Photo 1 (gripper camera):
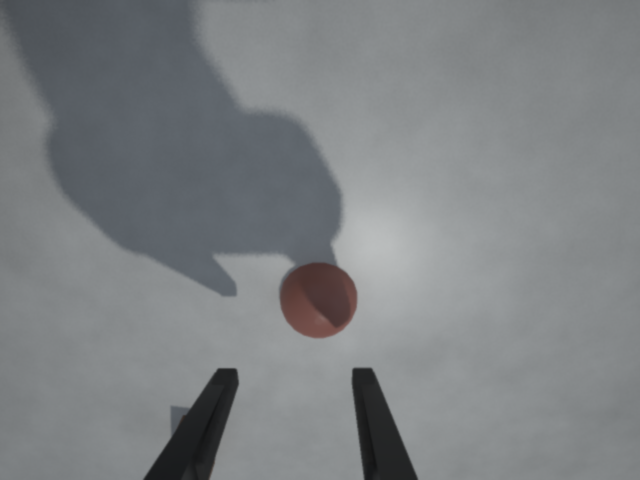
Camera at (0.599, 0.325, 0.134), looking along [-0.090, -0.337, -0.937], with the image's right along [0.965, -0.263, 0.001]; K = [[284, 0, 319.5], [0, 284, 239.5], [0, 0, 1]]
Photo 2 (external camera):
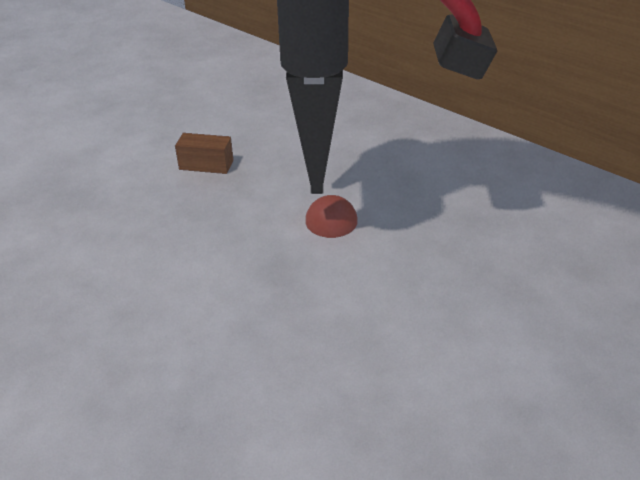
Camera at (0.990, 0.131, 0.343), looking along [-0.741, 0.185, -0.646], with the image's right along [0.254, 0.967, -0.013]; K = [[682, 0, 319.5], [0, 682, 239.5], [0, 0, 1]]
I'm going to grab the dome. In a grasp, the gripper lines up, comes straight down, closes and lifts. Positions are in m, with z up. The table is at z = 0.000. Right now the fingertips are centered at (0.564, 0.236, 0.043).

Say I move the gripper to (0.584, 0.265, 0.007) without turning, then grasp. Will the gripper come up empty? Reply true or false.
true

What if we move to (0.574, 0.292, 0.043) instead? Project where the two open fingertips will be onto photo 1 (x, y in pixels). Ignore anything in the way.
(206, 250) and (342, 249)

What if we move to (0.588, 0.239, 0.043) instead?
(291, 360) and (406, 359)
